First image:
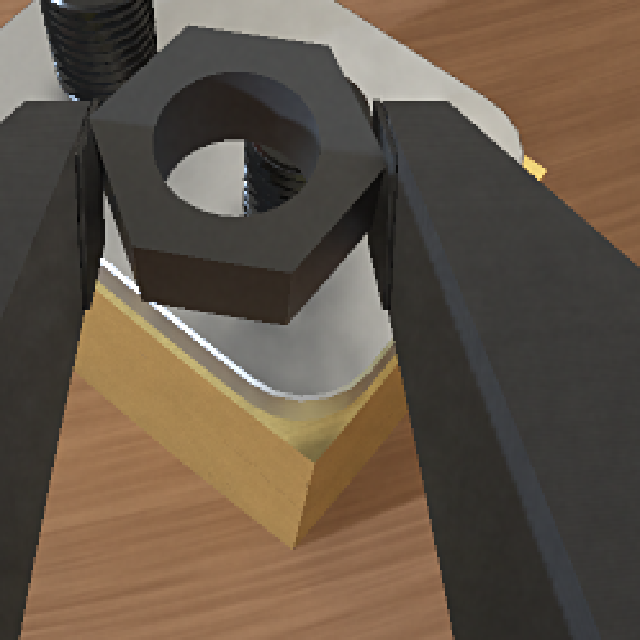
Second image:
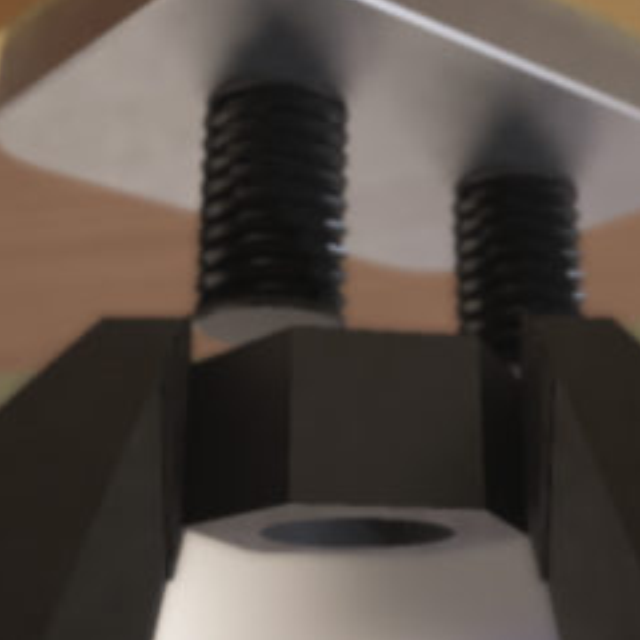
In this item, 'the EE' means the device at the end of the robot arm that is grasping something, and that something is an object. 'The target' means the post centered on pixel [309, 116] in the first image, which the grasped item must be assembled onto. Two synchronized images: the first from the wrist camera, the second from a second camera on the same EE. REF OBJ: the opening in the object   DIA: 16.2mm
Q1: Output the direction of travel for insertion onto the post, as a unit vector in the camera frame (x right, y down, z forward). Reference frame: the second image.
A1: [0.00, -0.89, 0.45]

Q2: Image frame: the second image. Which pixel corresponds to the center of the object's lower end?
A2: (357, 370)

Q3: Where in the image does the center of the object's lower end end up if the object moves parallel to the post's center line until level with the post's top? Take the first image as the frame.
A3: (236, 240)

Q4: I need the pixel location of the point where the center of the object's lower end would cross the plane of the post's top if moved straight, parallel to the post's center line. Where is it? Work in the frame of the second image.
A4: (357, 276)

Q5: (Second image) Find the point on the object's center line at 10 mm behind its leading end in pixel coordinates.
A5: (357, 489)

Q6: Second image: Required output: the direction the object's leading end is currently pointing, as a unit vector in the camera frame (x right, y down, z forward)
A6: [0.00, -0.89, 0.45]

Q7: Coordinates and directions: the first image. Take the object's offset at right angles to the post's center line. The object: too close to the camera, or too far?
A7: Too close

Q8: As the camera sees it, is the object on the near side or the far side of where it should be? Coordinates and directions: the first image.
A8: the near side

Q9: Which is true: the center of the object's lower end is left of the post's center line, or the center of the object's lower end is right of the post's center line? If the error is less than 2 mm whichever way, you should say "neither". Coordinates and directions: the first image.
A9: Left

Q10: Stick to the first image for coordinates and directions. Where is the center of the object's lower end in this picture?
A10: (236, 205)

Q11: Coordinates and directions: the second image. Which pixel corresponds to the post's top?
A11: (270, 329)

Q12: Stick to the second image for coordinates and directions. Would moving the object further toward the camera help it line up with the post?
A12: No

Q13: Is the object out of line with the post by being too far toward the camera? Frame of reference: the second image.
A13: Yes
